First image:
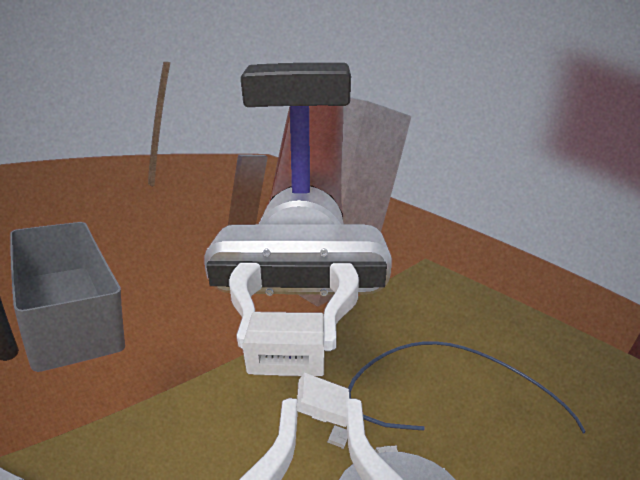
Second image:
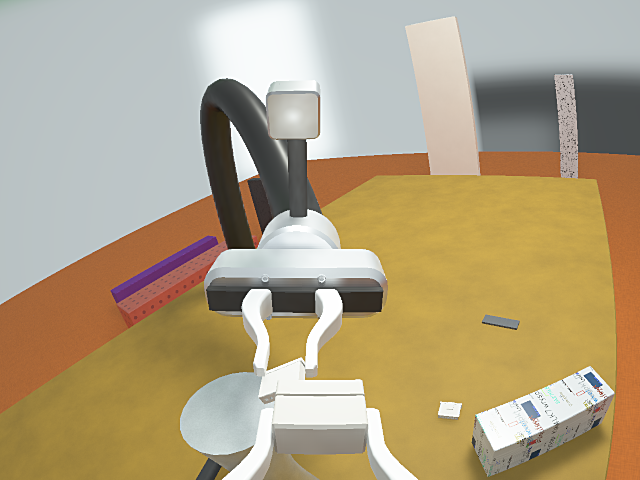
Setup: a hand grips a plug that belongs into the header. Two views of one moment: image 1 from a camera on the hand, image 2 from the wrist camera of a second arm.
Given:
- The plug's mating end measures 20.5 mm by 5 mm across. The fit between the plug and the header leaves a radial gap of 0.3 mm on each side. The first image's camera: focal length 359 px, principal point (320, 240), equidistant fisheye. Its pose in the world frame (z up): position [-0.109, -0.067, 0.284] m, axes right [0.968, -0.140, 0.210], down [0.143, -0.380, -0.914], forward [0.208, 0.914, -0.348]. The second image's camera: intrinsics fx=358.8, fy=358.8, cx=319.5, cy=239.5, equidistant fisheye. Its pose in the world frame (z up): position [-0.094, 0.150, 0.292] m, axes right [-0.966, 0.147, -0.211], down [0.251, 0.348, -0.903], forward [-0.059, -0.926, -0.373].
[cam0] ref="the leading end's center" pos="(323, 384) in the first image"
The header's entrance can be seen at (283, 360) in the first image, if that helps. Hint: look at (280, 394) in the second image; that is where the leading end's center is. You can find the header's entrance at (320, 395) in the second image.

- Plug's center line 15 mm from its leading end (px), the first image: (324, 411)
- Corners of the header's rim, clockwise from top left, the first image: (258, 354), (308, 355), (309, 365), (259, 364)
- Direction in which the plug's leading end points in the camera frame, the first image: [0.01, -0.38, 0.92]
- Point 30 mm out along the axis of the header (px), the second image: (320, 350)
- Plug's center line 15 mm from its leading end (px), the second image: (283, 372)
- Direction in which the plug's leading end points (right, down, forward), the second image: [0.00, 0.35, -0.93]
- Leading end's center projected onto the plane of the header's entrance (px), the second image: (279, 406)
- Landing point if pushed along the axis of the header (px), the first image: (323, 372)

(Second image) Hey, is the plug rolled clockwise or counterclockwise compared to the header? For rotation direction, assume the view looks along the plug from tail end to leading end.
Clockwise

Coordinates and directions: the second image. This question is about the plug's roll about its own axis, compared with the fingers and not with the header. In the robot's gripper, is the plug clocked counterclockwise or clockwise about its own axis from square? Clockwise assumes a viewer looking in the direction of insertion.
Clockwise

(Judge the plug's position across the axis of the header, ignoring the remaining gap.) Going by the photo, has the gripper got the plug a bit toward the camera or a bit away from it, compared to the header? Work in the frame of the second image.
A bit away from the camera, 8.1 mm.

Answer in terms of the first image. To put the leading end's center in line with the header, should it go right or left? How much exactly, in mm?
Left, 17.3 mm

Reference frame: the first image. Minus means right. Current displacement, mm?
-17.3 mm
